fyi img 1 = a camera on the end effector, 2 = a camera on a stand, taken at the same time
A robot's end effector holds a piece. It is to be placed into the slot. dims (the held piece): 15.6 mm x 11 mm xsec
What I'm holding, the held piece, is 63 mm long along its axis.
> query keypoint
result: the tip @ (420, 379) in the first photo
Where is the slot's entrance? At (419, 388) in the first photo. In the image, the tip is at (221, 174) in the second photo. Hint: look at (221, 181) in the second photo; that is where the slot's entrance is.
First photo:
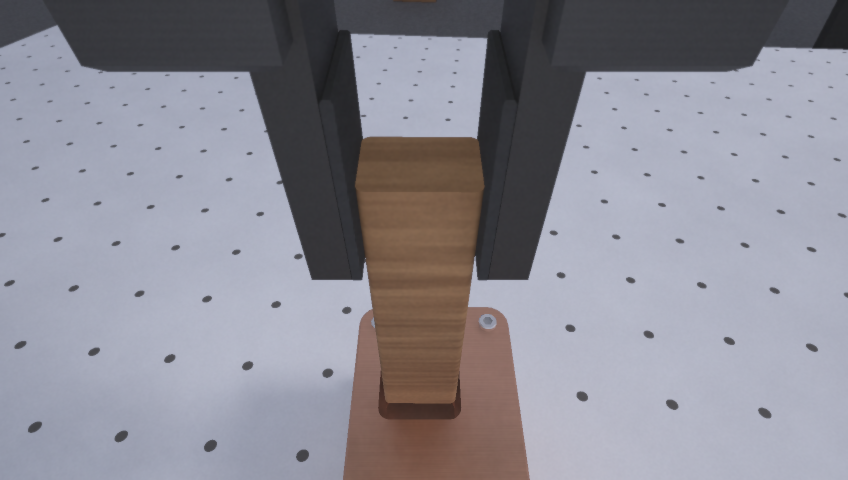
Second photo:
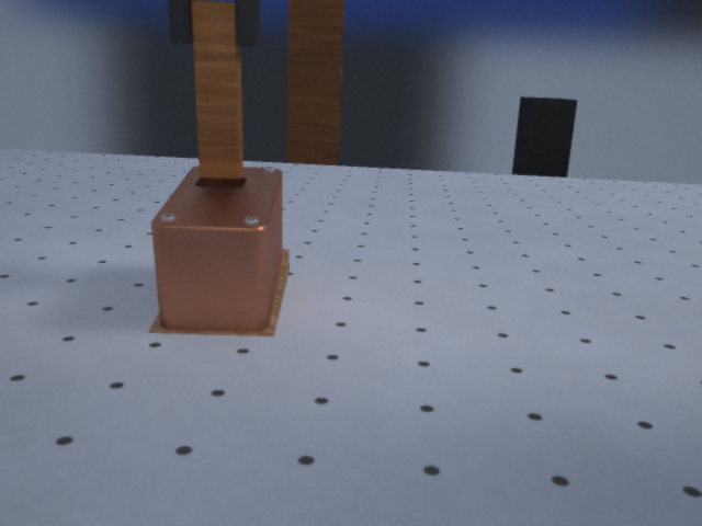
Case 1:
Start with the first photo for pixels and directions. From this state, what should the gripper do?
It's lined up and straight, so push it straight in.
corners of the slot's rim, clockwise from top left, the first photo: (381, 360), (458, 360), (461, 419), (377, 419)
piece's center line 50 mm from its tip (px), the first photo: (420, 230)
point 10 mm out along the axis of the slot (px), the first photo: (419, 369)
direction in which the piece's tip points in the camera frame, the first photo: [0.00, 0.66, 0.75]
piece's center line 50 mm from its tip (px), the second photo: (217, 39)
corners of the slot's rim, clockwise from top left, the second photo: (200, 175), (247, 177), (242, 188), (193, 186)
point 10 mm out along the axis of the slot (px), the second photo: (220, 157)
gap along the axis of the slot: 2.9 mm
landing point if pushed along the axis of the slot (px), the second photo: (222, 181)
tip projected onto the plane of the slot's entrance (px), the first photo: (420, 385)
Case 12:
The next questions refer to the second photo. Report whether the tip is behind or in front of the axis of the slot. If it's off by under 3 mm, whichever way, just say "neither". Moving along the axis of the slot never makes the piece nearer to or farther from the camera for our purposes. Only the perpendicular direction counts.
neither
